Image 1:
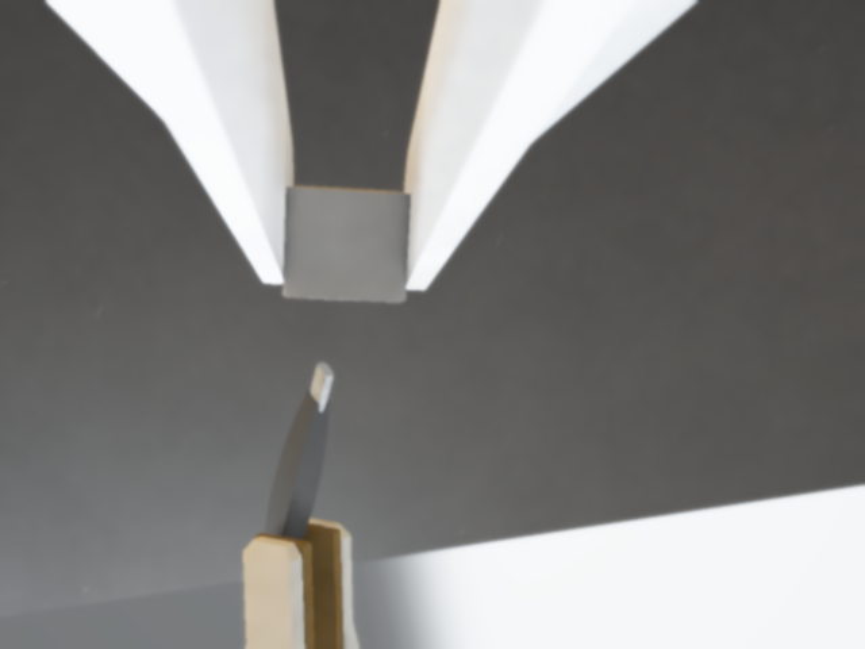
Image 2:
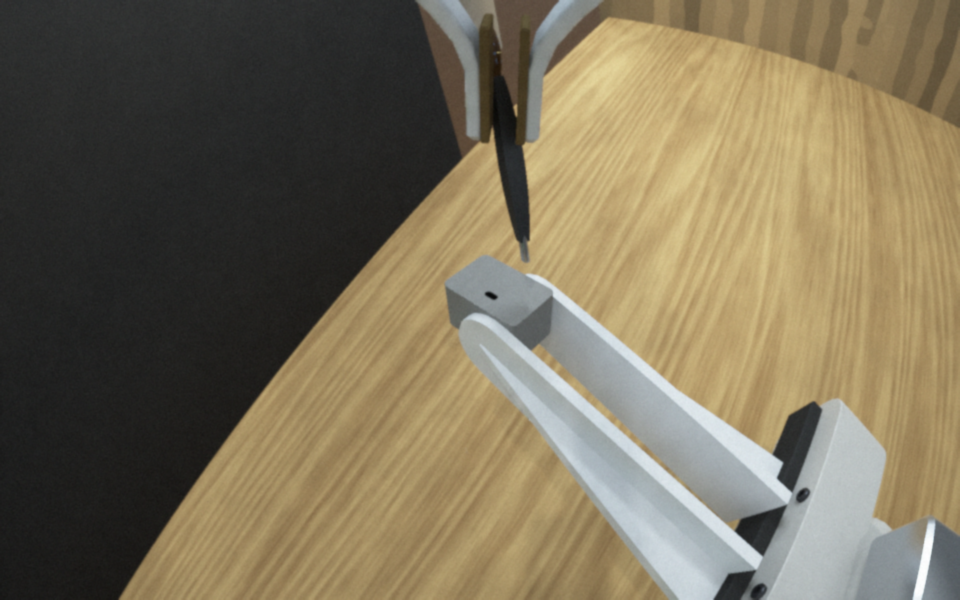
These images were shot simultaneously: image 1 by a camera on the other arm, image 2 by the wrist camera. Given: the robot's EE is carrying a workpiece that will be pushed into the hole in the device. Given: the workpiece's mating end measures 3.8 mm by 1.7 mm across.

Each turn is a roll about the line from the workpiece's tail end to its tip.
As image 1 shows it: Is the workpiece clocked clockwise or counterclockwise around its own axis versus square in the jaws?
Clockwise
